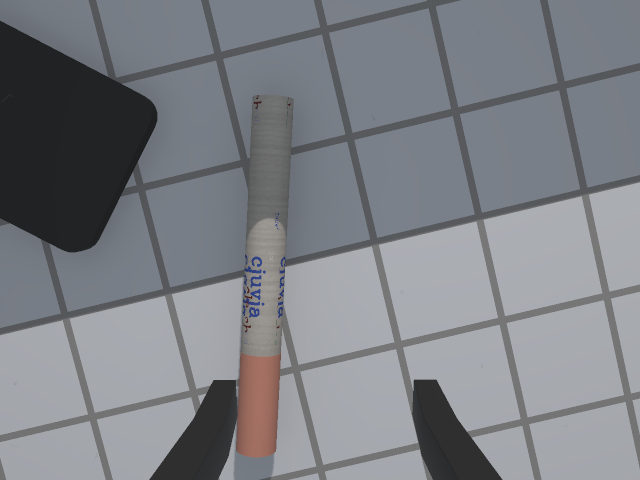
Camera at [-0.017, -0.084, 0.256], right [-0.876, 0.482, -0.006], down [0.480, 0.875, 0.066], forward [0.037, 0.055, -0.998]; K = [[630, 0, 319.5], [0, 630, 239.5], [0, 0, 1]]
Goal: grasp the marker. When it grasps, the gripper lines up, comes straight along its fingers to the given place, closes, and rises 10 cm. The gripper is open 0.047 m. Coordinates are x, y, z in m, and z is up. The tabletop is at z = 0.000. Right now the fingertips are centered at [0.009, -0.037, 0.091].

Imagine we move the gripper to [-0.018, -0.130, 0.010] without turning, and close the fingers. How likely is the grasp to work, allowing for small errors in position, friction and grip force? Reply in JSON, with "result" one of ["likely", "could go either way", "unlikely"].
{"result": "could go either way"}

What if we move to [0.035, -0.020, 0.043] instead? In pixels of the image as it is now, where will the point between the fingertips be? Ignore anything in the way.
[283, 433]

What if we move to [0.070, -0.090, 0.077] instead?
[52, 325]
